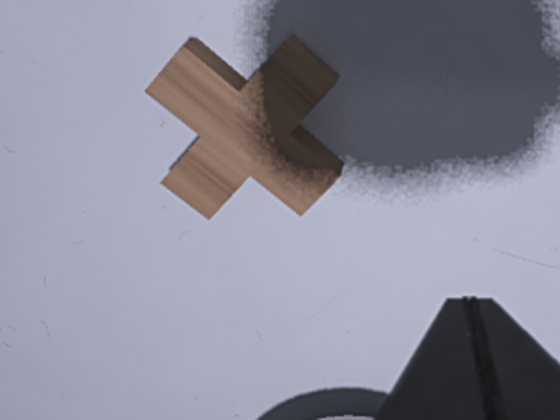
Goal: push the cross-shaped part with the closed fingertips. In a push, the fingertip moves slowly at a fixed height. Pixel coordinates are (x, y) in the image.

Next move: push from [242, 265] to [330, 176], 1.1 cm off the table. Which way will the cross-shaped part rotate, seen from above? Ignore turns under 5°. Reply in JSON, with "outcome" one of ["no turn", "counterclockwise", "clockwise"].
{"outcome": "counterclockwise"}
